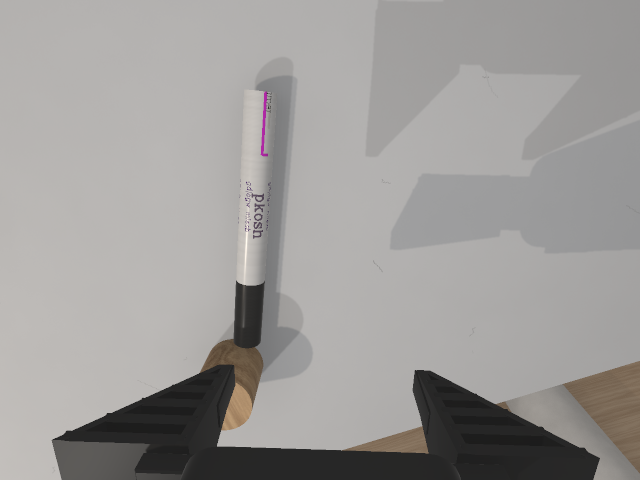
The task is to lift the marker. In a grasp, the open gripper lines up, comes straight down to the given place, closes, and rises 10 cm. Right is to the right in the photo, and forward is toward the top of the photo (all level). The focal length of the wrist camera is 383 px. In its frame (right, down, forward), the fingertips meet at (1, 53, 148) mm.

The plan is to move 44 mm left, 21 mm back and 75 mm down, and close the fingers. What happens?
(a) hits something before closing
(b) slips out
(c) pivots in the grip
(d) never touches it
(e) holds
e

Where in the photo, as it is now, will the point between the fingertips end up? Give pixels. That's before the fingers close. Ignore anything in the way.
(250, 323)

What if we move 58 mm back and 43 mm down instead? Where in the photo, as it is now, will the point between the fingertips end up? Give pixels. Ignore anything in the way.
(324, 415)

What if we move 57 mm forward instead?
(324, 236)
